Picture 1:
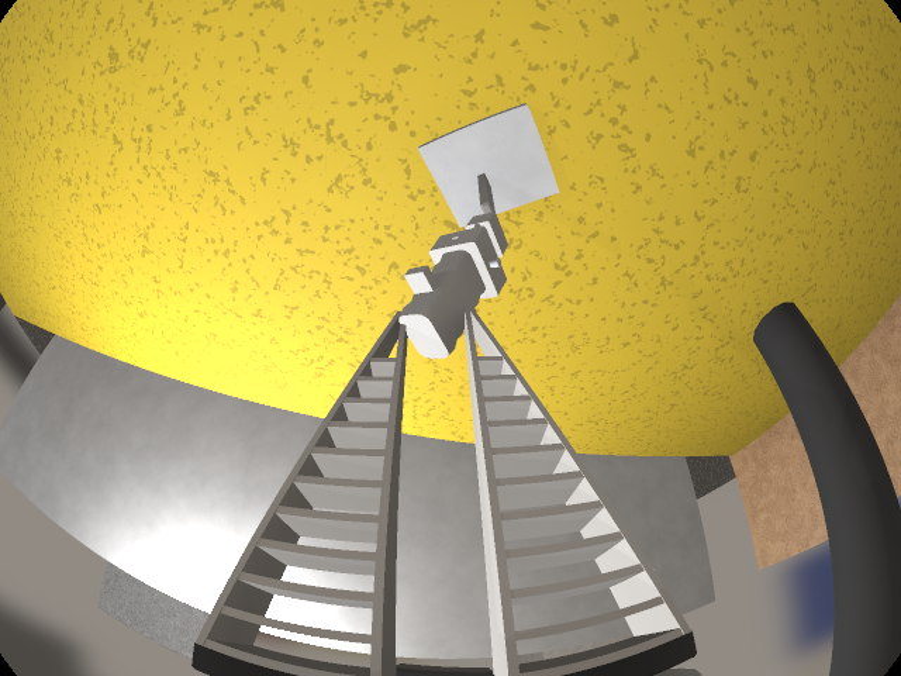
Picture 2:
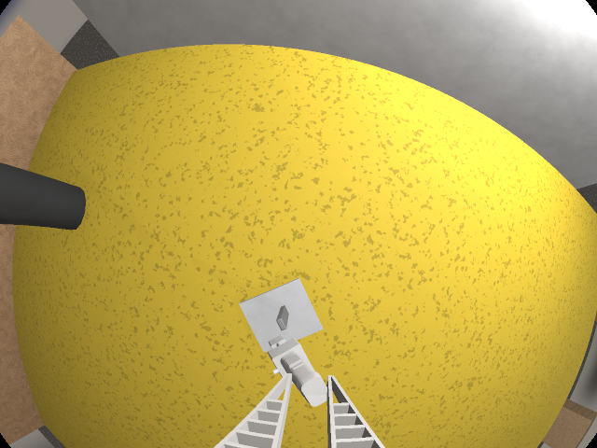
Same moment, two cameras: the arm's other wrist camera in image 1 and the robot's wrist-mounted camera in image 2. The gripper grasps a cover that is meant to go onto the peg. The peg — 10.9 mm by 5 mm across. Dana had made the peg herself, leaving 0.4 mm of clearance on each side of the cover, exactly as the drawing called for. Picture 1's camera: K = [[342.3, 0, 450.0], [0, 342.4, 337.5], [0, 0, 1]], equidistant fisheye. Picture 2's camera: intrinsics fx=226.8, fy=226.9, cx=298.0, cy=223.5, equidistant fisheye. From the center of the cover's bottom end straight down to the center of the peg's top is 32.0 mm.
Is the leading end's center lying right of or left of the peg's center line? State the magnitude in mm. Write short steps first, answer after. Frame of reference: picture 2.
Leading end at (279, 346), peg at (281, 324)
Gap along the axis ≈ 32.0 mm
Pushed straight on, it lands at (282, 331)
Its miss has a component of 3.0 px right
Scale that way ≈ 1.18 px/mm
Offset = 3.0 / 1.18 = 2.5 mm
So: Right, 2.5 mm

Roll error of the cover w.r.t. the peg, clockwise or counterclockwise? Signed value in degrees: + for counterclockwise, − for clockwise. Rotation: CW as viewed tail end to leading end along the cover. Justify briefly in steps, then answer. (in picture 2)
Across its leading end, its midline runs from (272, 350) to (285, 343)
Matched to the peg, that would run from (272, 350) to (285, 343)
So it's rolled about 0°
So: 0

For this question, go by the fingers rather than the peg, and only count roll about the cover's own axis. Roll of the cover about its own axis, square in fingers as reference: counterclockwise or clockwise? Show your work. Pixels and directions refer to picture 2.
Across its leading end, its midline runs from (272, 350) to (285, 343)
Square in the fingers, that would run from (272, 347) to (286, 346)
So it's rolled about 28° counterclockwise
So: Counterclockwise

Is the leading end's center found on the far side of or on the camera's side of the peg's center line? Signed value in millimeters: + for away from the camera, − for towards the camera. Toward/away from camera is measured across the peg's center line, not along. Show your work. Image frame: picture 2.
Picture 2: leading end at (279, 346), peg at (281, 324)
Picture 1: leading end at (490, 230), peg at (488, 212)
Let g be the gap along the axis, d the offset away from picture 2's camera, and s the offset to the right in picture 2
s ≈ 2.5 mm
In picture 2 it looks 16.4 mm out along the axis: 0.34 g + 0.94 d - 0.02 s = 16.4
In picture 1 it looks 7.8 mm out along the axis: 0.43 g - 0.84 d - 0.33 s = 7.8
Solving: g = 31.8 mm, d = 6.0 mm
So: +6.0

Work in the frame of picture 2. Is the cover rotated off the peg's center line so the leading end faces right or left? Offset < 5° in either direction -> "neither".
Left

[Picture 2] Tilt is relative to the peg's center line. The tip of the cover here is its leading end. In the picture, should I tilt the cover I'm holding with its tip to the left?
No

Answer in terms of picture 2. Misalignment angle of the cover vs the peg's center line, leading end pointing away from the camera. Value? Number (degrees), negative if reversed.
+7

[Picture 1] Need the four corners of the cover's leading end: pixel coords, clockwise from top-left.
(472, 216), (495, 211), (509, 245), (486, 249)

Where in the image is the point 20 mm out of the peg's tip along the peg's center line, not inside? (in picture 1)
(490, 231)

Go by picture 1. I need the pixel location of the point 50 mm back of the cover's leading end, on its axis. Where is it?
(443, 305)

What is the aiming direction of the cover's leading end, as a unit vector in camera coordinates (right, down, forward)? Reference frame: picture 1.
[0.38, -0.70, 0.61]

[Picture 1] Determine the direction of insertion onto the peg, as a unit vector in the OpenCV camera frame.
[0.04, -0.72, 0.69]

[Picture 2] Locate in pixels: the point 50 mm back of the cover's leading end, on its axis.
(305, 378)

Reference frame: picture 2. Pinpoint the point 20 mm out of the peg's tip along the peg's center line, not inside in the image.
(279, 333)

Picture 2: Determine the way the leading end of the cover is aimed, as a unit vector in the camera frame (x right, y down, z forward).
[-0.34, 0.14, 0.93]

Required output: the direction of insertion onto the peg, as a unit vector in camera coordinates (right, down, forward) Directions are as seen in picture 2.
[0.01, 0.11, 0.99]

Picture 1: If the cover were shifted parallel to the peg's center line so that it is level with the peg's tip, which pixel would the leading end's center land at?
(486, 201)
